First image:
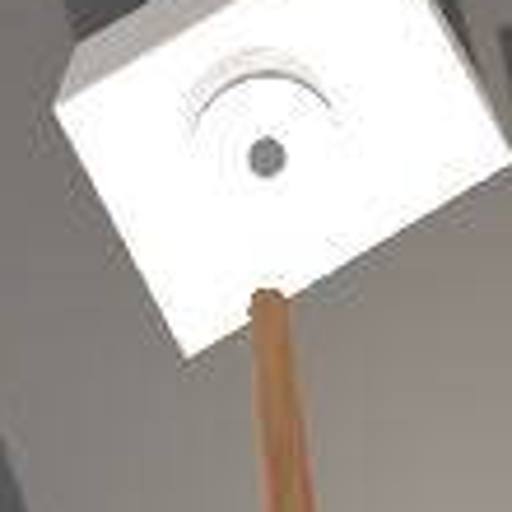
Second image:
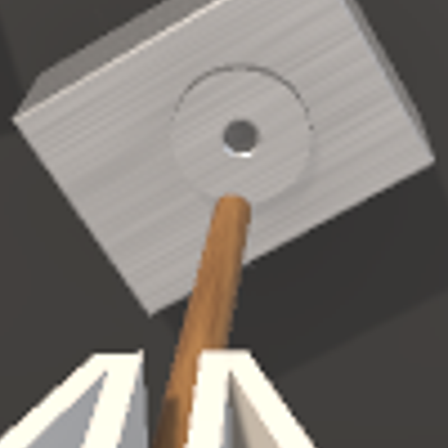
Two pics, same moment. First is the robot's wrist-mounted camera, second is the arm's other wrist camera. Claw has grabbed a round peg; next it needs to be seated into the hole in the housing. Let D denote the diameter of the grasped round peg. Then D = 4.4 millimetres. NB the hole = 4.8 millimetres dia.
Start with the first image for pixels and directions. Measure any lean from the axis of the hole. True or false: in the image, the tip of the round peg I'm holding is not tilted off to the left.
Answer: False
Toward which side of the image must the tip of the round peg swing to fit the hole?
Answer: Right
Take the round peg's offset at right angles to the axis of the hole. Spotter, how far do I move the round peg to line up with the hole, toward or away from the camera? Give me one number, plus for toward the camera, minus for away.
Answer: +2 mm
